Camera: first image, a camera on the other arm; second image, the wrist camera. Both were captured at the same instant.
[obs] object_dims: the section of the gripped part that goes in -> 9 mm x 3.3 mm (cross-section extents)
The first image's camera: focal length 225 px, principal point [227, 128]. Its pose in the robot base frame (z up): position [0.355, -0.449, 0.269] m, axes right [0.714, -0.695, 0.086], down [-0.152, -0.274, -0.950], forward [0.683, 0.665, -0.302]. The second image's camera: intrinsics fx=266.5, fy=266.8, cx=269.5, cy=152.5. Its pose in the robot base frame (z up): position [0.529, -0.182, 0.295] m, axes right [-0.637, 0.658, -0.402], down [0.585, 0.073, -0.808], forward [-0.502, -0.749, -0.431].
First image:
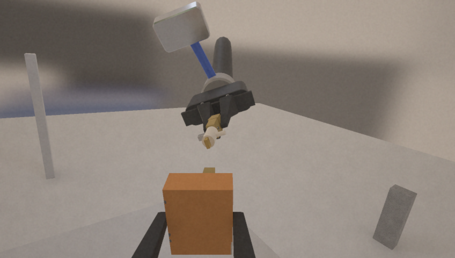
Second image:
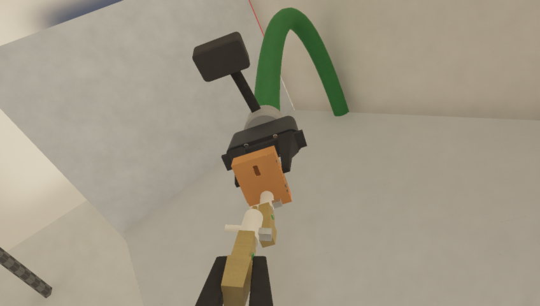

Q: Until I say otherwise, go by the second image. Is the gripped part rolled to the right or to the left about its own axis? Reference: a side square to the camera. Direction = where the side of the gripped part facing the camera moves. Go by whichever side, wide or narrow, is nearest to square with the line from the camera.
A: Left
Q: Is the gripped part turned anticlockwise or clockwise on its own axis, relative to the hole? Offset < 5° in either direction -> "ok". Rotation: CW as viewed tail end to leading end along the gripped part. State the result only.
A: Clockwise
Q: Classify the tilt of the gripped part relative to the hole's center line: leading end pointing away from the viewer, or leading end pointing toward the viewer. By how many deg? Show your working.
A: If it were straight, the gripped part would be seen about 35° from end-on
It's seen about 38° from end-on
Its tail end leans 38 - 35 = 3° away from the viewer, so its leading end points toward the viewer
Answer: Toward, 3°
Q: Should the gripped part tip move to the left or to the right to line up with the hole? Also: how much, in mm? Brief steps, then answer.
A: Leading end at [255, 211], hole at [256, 170]
Gap along the axis ≈ 59.2 mm
Pushed straight in, it lands at [259, 170]
Its miss has a component of 2.4 px to the right
Scale that way ≈ 1.2 px/mm
Offset = 2.4 / 1.2 = 2.0 mm
Answer: Left, 2.0 mm
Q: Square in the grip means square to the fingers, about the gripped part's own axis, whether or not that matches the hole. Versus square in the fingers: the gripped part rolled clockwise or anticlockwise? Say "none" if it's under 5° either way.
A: none
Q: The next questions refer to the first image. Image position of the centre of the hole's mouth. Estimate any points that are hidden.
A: [202, 188]
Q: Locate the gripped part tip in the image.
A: [206, 144]
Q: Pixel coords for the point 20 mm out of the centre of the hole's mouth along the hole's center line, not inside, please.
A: [205, 169]
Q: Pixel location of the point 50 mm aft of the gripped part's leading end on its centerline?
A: [216, 123]
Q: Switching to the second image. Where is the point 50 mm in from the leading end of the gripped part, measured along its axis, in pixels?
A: [238, 277]
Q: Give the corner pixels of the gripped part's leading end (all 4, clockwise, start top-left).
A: [252, 205], [257, 206], [257, 217], [253, 217]
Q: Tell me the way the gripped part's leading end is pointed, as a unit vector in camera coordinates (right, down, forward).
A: [0.11, -0.41, 0.91]
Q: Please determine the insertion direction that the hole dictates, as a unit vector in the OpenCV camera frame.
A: [0.00, -0.38, 0.93]
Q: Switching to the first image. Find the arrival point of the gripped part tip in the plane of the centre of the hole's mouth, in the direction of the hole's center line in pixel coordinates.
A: [198, 188]
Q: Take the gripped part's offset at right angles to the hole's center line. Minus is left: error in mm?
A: -2.1 mm
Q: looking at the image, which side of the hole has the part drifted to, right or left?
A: left
